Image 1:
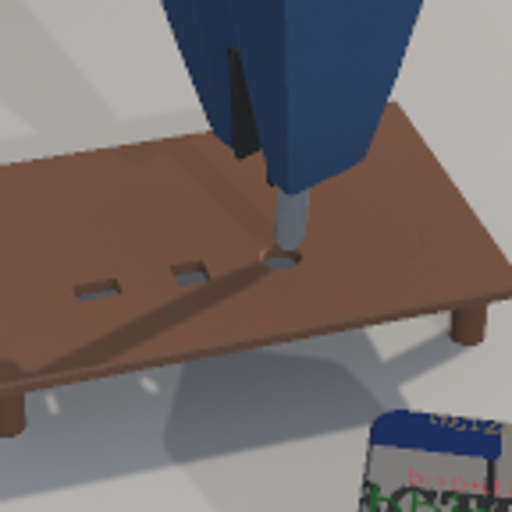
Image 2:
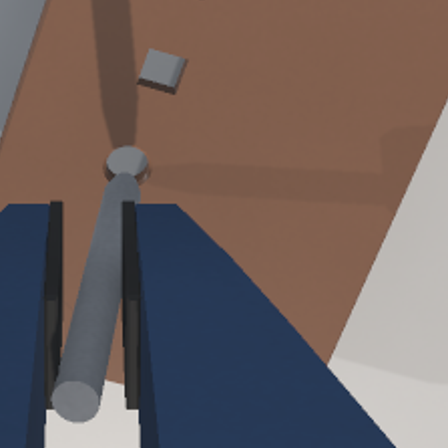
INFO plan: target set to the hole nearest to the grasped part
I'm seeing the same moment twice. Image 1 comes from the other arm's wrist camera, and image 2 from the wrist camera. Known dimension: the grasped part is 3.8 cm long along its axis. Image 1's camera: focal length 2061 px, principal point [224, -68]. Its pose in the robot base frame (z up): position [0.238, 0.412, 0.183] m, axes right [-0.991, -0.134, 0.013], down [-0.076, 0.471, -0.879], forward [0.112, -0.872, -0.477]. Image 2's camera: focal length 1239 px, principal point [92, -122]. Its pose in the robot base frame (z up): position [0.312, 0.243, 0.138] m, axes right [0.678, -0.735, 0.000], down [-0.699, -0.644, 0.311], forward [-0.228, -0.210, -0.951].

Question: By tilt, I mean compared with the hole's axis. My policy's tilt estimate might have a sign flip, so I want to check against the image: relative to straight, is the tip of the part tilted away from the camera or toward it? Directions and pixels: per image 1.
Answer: The tip is tilted away from the camera.
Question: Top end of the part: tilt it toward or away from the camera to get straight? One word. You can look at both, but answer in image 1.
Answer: away
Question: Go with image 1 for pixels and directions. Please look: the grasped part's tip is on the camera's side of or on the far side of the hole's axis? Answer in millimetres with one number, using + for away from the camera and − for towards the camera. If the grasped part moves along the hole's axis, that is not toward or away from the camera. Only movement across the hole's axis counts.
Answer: 0.3
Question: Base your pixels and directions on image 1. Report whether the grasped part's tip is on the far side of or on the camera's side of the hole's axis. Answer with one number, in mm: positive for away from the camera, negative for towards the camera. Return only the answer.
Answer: 0.3
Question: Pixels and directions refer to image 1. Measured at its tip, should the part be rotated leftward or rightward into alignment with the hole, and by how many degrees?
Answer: Rightward, 3°
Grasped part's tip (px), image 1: [288, 244]
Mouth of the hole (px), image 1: [281, 256]
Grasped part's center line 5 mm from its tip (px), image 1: [291, 217]
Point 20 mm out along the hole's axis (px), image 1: [285, 134]
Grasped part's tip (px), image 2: [125, 183]
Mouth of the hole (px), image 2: [127, 167]
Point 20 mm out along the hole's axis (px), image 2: [132, 272]
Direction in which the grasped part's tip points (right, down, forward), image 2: [0.14, -0.27, 0.95]
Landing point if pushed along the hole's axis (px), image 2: [124, 173]
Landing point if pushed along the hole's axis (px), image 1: [287, 255]
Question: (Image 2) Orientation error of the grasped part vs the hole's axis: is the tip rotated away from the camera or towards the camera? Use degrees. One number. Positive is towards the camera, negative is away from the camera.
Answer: -3
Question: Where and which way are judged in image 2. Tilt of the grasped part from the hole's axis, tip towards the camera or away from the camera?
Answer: Away
